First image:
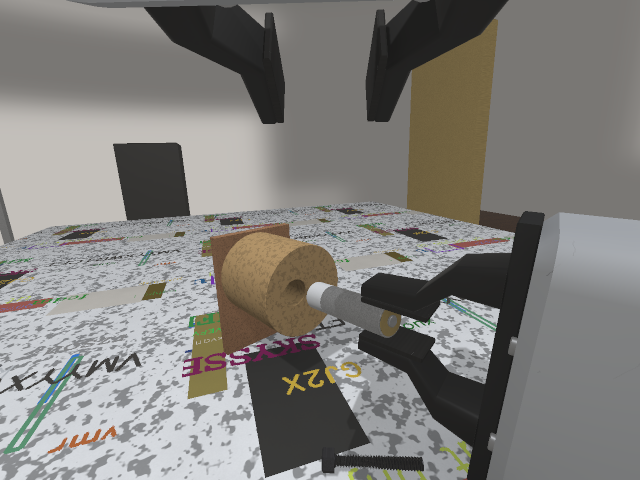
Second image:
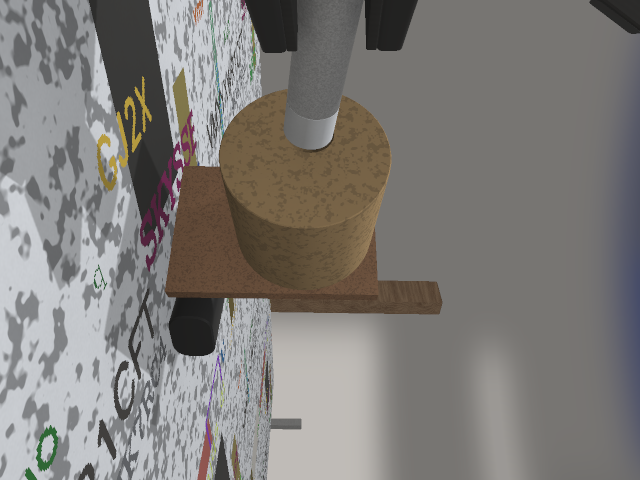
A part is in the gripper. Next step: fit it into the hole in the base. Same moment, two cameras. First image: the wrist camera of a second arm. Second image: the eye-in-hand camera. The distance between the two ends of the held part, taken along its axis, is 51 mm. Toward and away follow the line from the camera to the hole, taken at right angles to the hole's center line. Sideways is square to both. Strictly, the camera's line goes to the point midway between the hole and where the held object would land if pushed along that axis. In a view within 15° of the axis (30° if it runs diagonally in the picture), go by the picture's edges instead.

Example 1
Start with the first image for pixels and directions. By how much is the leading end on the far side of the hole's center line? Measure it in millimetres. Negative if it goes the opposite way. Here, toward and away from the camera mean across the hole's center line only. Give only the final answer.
6.3
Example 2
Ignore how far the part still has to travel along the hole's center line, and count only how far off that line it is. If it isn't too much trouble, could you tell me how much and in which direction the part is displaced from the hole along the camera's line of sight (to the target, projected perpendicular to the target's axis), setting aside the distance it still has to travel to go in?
6.3 mm away from the camera
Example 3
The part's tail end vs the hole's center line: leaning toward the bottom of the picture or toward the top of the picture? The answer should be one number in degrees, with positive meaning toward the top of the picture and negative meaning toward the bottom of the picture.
2
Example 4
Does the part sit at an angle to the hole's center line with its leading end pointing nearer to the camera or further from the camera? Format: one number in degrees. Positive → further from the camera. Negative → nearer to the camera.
7
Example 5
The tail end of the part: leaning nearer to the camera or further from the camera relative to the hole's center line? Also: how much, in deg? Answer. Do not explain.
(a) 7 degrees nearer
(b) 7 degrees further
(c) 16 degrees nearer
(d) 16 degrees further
a
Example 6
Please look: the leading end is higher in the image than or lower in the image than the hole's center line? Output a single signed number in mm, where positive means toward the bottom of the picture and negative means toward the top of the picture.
-3.5
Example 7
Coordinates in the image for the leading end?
(317,294)
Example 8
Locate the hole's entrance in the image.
(295,292)
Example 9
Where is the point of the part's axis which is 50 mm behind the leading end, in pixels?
(391,320)
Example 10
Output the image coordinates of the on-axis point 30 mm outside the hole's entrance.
(334,310)
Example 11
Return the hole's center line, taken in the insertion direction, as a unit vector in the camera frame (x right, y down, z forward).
[-0.68, -0.16, 0.72]
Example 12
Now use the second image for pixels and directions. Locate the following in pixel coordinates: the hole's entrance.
(310,133)
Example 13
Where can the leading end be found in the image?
(308,131)
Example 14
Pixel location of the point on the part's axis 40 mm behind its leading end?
(329,4)
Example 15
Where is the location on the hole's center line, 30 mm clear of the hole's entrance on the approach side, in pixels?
(312,59)
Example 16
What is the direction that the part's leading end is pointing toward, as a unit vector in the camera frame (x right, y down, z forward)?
[-0.14, 0.52, 0.84]
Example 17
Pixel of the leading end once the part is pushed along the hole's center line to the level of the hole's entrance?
(307,152)
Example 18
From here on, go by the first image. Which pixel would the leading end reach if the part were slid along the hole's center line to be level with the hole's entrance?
(305,290)
